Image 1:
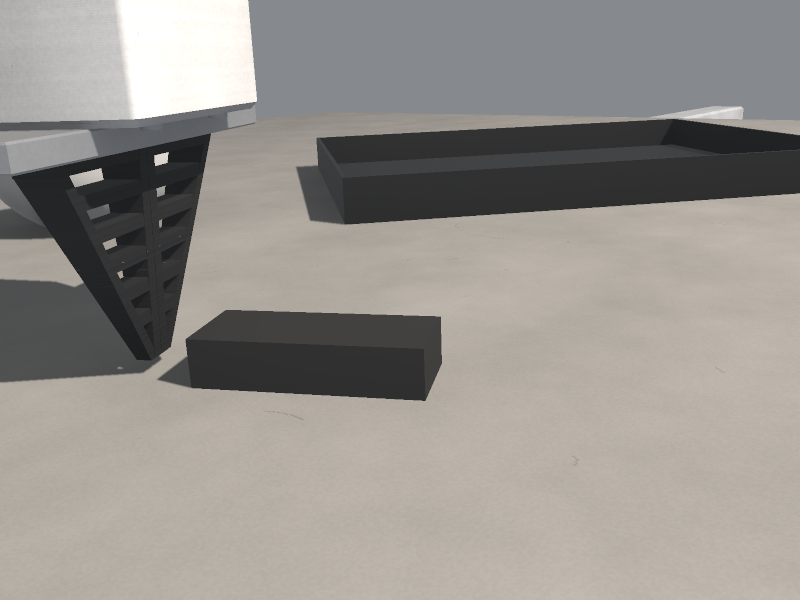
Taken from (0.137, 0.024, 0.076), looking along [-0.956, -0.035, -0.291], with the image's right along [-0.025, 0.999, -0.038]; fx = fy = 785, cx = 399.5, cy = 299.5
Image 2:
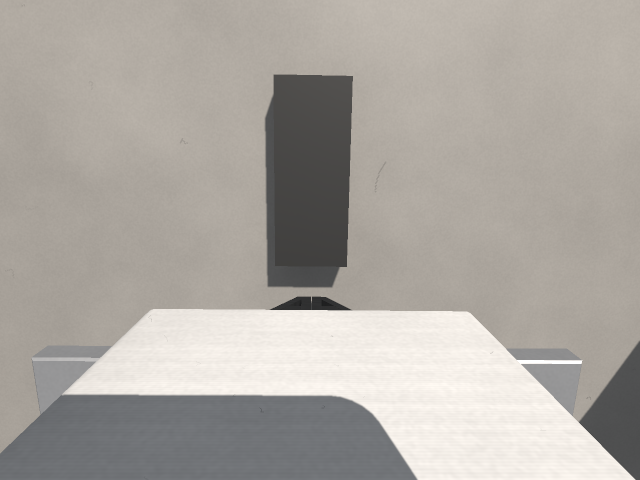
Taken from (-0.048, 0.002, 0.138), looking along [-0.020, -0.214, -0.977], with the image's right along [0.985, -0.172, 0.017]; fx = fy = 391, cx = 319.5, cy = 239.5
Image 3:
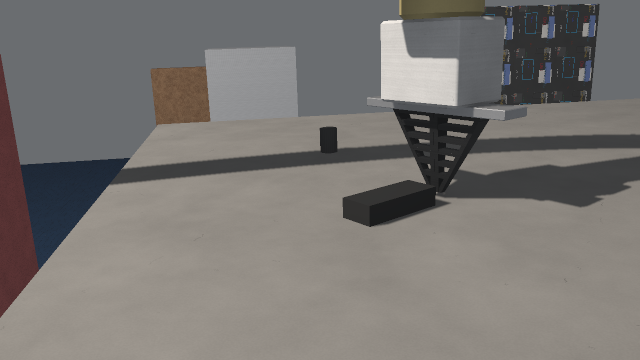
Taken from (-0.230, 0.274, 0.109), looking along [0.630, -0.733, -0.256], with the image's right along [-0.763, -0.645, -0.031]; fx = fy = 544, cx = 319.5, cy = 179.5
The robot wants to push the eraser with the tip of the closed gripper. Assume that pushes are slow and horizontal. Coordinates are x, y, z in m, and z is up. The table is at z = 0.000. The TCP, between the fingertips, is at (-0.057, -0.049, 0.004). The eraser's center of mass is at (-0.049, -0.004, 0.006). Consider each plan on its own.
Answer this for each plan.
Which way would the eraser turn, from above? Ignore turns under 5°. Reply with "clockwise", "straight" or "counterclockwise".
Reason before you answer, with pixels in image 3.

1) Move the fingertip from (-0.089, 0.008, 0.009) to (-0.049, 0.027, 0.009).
Center of mass: (390, 201)
Path: (437, 215) to (361, 210)
Looking along the push, its line passes 0.028 m left of the center of mass.
Pushing on the left turns it clockwise.
Answer: clockwise

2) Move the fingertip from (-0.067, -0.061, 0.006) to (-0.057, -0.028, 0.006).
Center of mass: (390, 201)
Path: (458, 186) to (419, 195)
The line of the push goes through the center of mass.
That leaves almost no lever to turn it.
Answer: straight

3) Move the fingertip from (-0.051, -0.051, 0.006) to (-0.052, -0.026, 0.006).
Center of mass: (390, 201)
Path: (429, 185) to (412, 194)
Looking along the push, its line passes 0.004 m left of the center of mass.
That leaves almost no lever to turn it.
Answer: straight
